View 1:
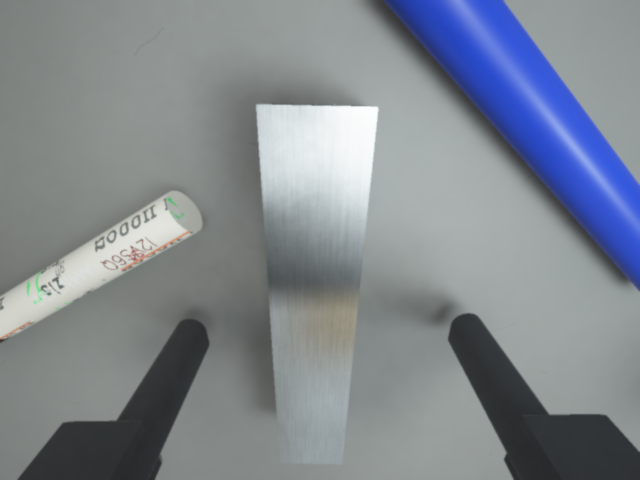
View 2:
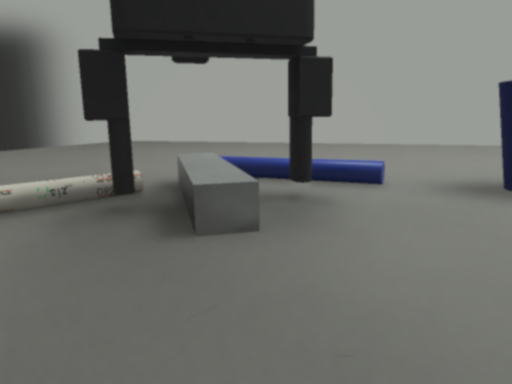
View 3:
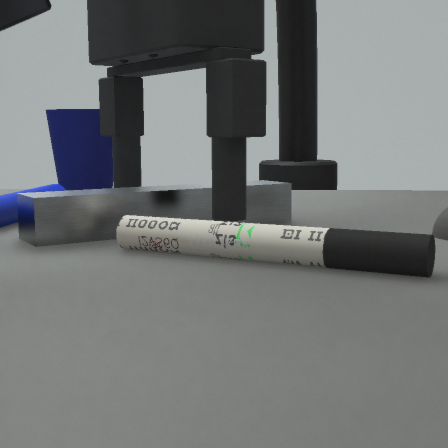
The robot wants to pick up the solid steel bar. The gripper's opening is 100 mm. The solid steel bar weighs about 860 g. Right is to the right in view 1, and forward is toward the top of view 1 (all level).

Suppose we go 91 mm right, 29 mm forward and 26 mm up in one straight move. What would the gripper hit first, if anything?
The solid steel bar
